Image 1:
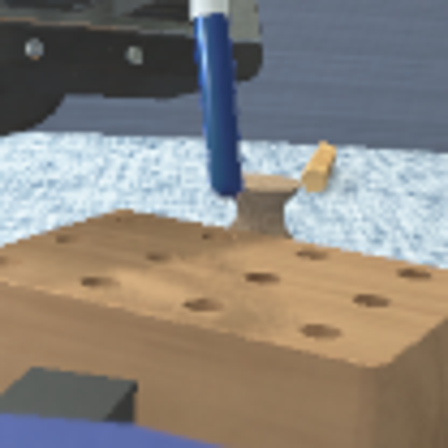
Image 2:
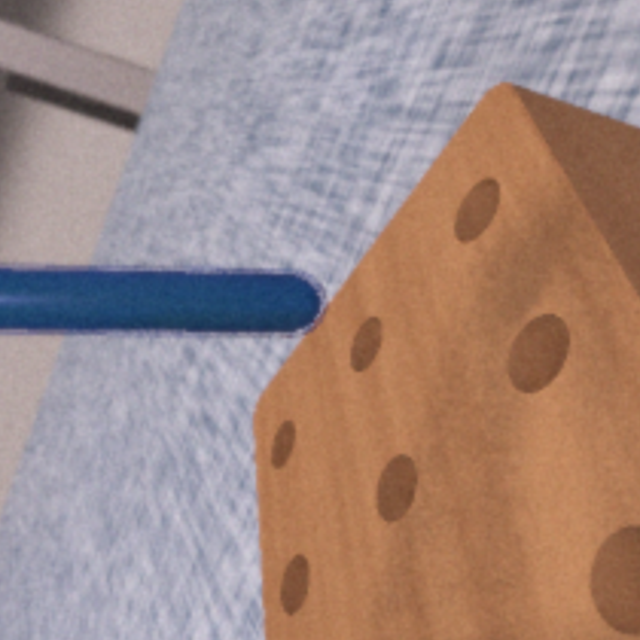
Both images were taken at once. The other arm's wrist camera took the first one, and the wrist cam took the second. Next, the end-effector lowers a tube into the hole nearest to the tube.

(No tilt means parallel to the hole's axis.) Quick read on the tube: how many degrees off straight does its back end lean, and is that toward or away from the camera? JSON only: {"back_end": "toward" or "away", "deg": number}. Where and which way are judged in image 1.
{"back_end": "away", "deg": 16}

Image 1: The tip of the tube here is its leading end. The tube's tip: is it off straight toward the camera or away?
Toward, by 16°.

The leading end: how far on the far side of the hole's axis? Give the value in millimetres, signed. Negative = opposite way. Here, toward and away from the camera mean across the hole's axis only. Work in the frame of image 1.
+3

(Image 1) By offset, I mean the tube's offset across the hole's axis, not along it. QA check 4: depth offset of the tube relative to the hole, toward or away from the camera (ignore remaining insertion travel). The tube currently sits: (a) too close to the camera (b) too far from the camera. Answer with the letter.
b

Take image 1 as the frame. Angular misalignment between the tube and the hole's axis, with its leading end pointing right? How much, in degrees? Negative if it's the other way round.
+8

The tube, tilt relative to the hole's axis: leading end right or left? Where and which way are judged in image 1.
Right

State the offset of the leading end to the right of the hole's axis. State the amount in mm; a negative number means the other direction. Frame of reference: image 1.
+4

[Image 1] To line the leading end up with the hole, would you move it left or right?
Left

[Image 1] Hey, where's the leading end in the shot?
(227, 201)

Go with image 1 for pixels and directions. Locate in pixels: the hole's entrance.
(204, 305)

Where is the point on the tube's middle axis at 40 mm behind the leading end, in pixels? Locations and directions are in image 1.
(212, 36)

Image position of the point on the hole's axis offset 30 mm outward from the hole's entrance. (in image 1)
(211, 183)

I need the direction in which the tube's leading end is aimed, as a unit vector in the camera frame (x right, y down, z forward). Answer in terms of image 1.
[0.08, 1.00, 0.03]

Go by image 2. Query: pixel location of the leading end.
(323, 303)

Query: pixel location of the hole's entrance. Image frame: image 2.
(537, 353)

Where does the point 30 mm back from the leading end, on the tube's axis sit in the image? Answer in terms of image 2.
(90, 300)

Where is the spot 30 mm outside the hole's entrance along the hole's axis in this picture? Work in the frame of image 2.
(307, 277)

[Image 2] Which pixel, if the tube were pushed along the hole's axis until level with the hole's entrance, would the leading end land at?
(507, 364)

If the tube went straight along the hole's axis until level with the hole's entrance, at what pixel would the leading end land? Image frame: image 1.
(222, 303)

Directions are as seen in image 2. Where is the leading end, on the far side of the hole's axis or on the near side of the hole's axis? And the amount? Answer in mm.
Far side, 4 mm

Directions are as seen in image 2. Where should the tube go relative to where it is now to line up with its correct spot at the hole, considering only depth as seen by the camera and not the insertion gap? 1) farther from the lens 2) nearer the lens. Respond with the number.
2

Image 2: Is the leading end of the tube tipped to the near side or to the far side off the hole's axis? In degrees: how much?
Far side, 6°

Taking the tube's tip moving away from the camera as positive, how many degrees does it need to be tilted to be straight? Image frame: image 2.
-6°
